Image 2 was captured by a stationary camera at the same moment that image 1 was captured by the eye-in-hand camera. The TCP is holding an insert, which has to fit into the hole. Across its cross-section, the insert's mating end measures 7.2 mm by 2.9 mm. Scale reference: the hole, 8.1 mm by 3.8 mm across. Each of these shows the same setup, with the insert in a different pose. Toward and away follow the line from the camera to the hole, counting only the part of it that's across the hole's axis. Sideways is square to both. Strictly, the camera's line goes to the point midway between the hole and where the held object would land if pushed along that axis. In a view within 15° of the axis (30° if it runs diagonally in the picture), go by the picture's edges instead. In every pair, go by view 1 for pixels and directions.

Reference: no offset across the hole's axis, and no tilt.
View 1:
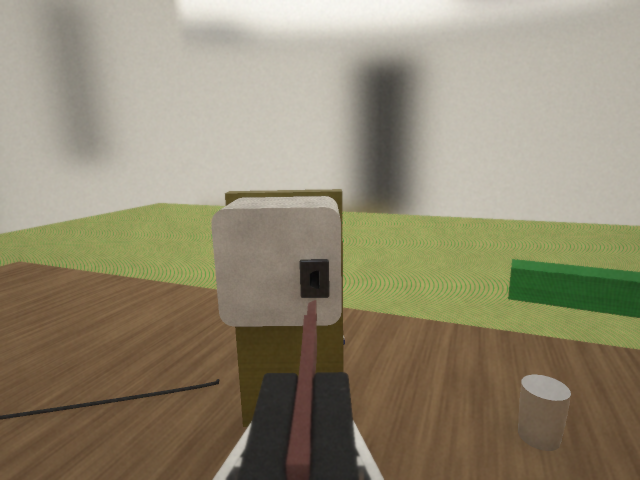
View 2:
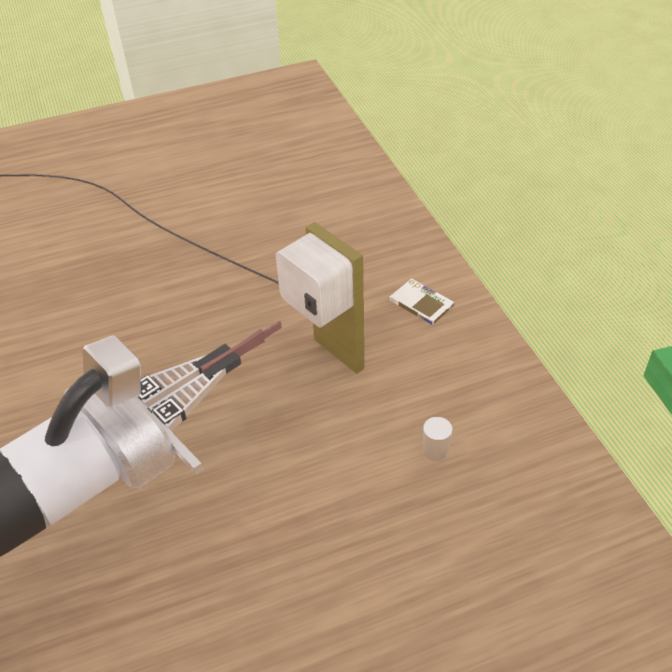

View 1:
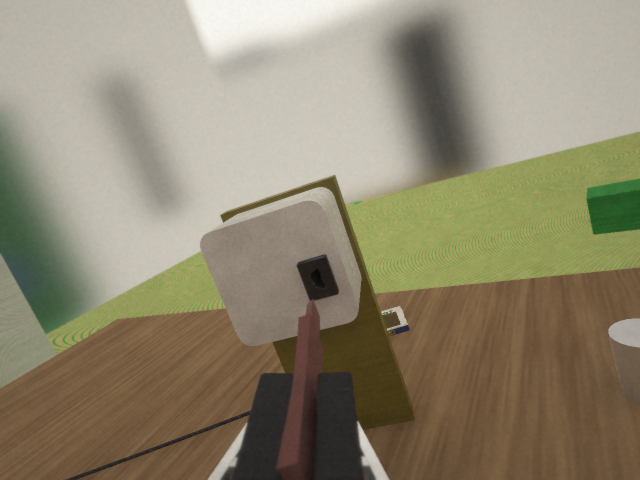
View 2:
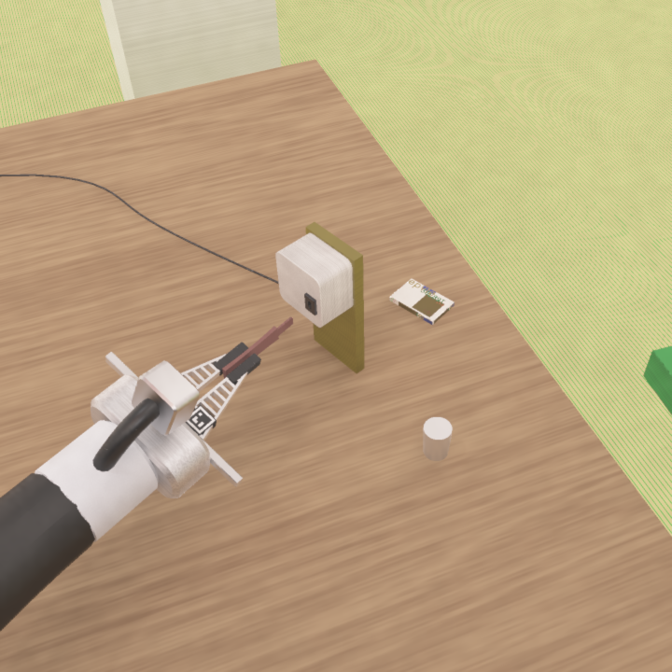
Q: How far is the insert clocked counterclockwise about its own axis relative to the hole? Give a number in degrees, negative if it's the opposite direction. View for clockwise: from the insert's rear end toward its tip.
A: 0

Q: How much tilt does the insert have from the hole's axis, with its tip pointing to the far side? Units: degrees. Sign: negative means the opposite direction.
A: +4

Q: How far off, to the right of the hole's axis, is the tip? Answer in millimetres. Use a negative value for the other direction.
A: +2

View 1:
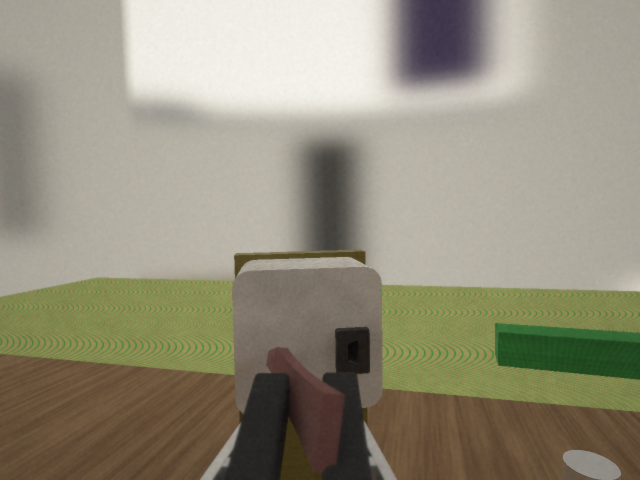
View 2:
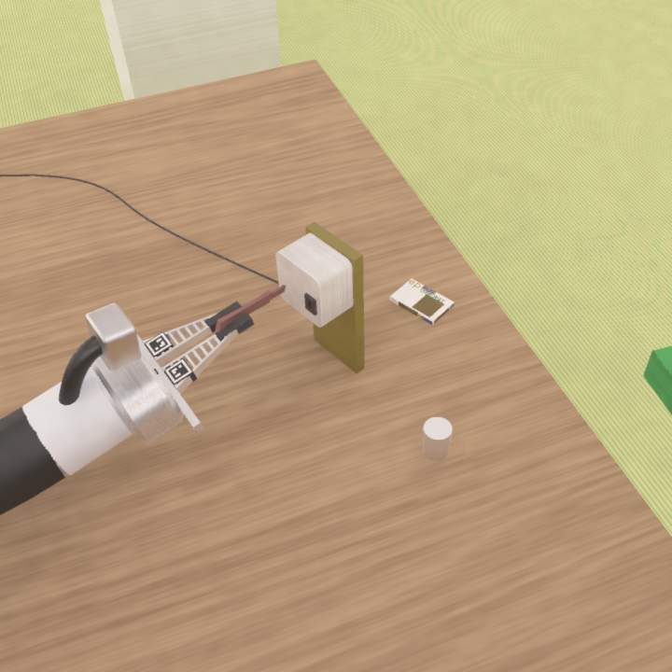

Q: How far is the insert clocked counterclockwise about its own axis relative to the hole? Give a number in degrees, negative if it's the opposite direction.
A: -12

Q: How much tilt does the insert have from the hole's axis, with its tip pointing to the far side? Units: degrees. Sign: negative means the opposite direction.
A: +8

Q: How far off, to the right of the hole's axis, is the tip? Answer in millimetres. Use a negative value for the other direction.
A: -28

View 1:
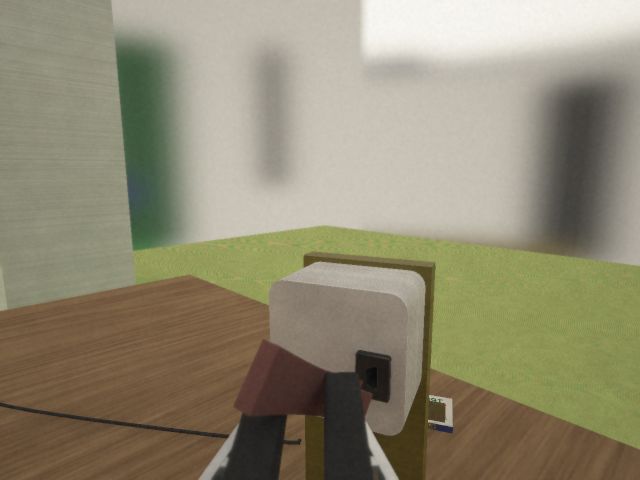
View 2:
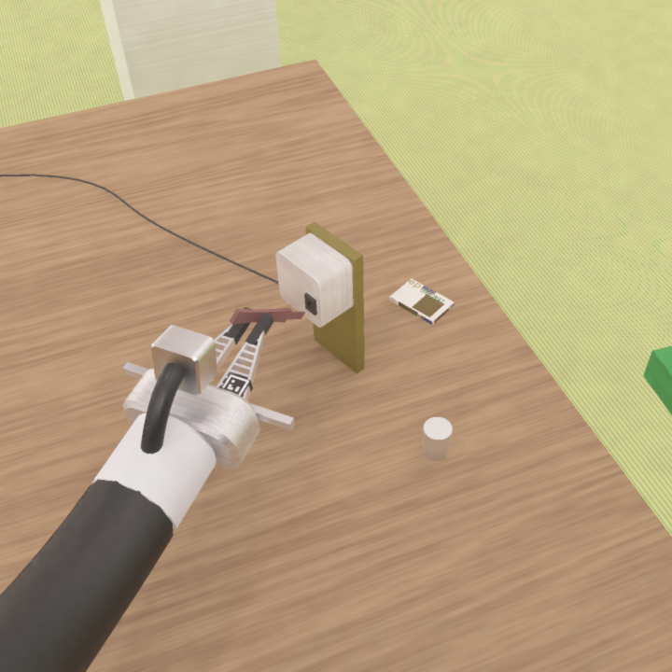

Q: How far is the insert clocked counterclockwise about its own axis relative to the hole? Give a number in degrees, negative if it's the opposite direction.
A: -10

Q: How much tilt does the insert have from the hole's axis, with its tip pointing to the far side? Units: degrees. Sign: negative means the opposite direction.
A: +31

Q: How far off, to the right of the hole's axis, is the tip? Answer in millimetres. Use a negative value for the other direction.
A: +3
